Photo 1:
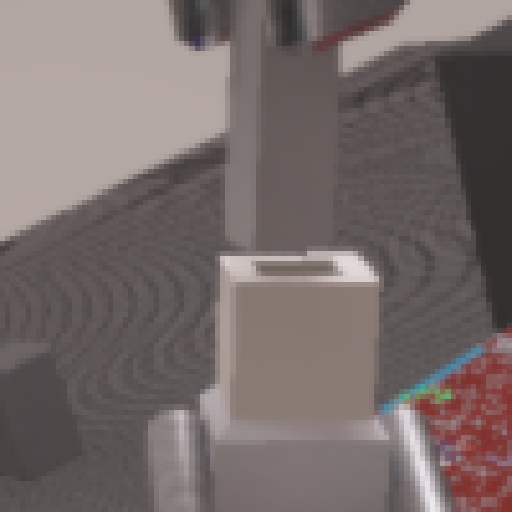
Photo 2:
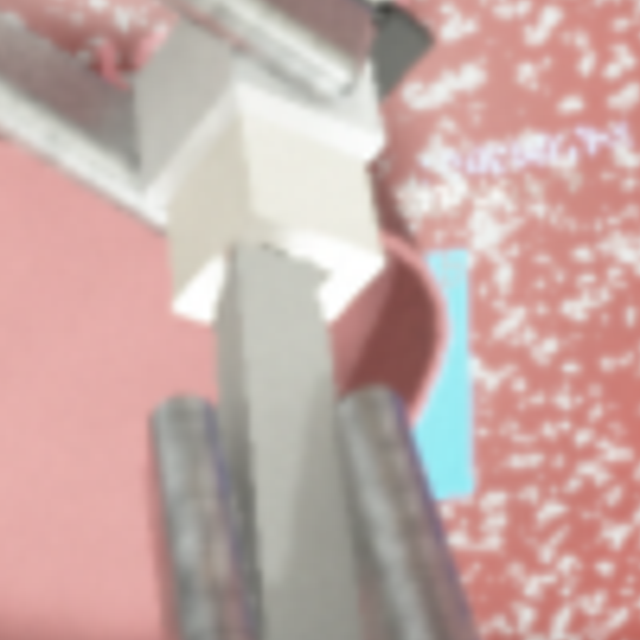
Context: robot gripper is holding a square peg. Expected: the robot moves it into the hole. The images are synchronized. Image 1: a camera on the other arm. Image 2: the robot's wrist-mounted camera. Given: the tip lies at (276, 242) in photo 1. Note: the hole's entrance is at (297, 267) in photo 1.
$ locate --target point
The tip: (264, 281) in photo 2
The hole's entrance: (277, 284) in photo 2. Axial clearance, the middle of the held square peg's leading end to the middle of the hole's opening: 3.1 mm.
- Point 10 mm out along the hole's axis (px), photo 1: (301, 163)
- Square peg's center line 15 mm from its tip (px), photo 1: (283, 79)
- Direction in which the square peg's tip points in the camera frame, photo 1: [0.01, 0.94, 0.34]
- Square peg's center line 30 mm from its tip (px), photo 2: (288, 555)
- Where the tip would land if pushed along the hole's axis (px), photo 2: (261, 256)
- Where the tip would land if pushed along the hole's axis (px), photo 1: (275, 274)
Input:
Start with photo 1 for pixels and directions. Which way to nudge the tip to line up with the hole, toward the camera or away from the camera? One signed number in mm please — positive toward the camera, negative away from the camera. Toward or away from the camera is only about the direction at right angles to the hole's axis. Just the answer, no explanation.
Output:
-3.6
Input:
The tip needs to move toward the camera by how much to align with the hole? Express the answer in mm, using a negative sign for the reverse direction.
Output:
-3.6
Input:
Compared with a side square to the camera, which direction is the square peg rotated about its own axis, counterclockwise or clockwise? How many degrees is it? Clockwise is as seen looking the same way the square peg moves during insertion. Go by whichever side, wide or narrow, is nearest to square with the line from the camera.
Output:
Hard to tell from this view: somewhere between 10° counterclockwise and 40° counterclockwise. A closer look or another angle would help.
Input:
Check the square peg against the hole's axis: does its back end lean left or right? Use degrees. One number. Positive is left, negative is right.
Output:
0
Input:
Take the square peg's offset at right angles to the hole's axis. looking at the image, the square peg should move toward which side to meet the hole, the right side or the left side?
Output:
the right side
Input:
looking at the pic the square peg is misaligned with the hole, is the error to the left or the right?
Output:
to the left
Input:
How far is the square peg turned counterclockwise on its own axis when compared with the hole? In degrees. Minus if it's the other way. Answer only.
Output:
15
